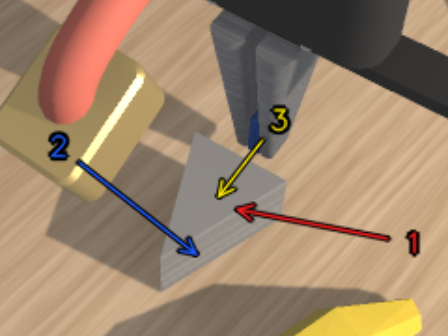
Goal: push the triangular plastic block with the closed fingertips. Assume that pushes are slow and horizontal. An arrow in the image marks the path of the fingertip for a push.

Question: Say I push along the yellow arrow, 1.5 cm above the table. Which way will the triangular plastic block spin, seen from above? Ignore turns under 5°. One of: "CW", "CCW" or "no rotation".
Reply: no rotation
